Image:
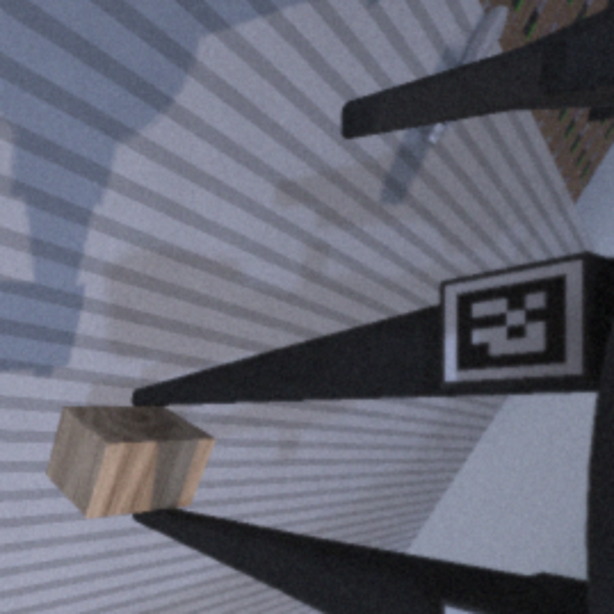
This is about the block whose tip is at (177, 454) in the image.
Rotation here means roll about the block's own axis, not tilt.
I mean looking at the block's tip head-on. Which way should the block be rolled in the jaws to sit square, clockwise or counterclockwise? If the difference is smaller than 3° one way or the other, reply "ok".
Clockwise
